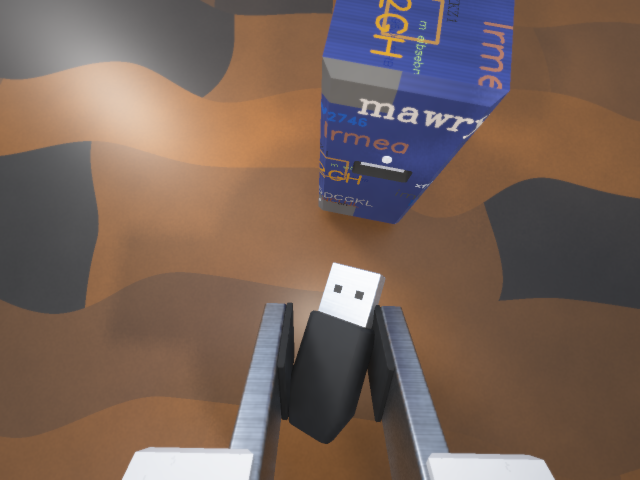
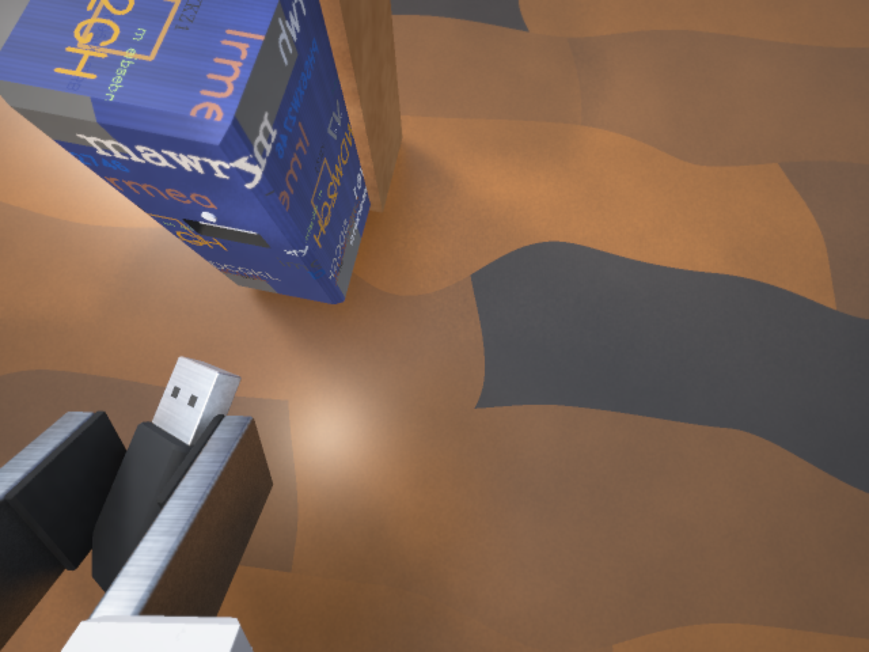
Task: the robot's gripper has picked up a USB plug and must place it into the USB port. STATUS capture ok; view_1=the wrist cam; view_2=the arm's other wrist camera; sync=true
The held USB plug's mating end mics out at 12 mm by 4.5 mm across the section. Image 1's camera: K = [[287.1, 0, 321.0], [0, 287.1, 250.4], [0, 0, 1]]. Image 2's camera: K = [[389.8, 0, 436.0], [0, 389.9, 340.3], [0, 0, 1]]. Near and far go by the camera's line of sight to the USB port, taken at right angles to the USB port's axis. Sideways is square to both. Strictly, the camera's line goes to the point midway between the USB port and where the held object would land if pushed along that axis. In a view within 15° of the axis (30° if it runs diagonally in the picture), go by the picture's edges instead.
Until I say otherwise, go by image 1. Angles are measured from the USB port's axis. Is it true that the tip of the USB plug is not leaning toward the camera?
No

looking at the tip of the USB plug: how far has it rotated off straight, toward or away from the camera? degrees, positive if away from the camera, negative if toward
-4°

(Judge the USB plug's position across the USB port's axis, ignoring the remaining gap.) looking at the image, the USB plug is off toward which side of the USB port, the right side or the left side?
the left side

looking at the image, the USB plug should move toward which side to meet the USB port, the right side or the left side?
the right side

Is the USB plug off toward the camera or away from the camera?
away from the camera

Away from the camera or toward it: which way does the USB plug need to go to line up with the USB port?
toward

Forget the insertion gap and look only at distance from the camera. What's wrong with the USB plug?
Too far from the camera.

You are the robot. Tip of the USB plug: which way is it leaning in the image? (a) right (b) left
a

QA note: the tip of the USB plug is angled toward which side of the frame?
Right
